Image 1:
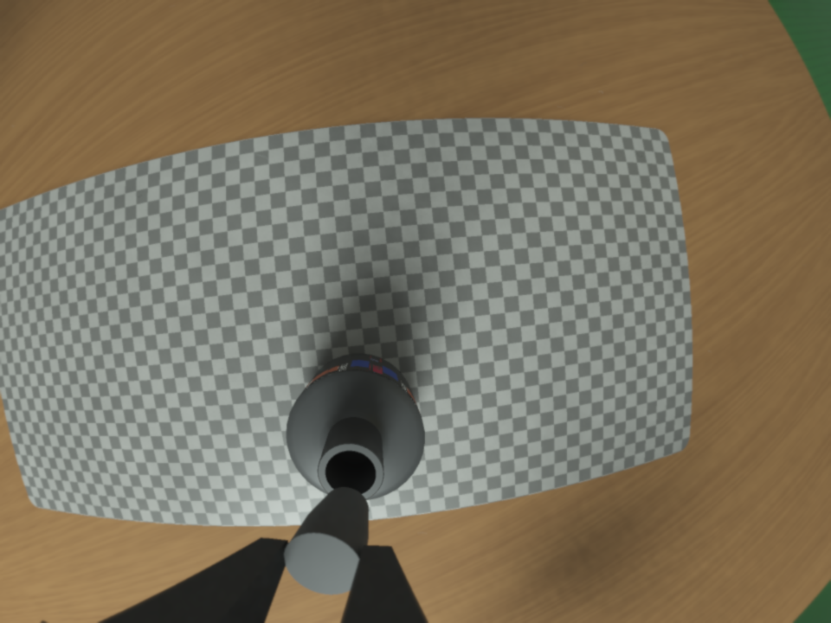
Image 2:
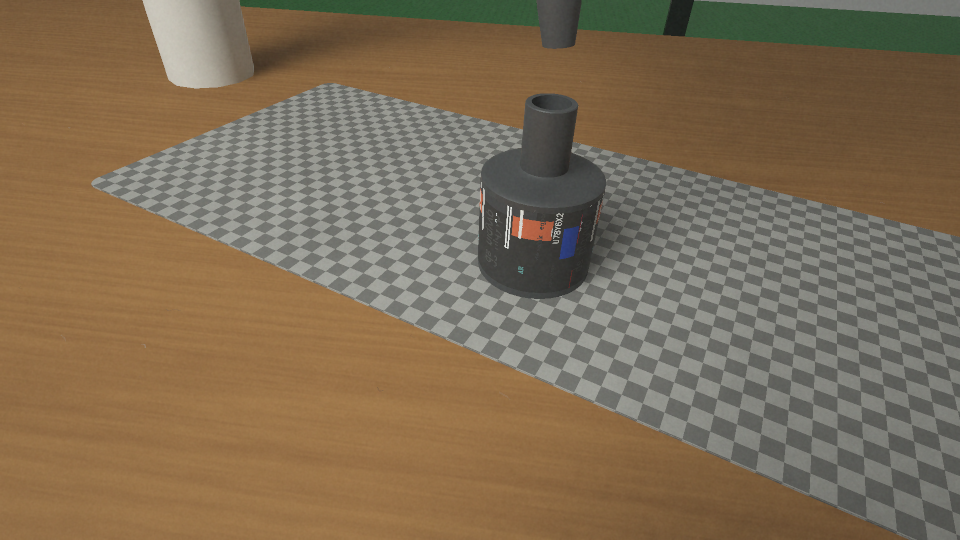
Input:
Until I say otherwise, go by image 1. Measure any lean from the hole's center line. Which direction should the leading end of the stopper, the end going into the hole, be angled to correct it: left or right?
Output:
left
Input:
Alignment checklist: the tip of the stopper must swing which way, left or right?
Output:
left
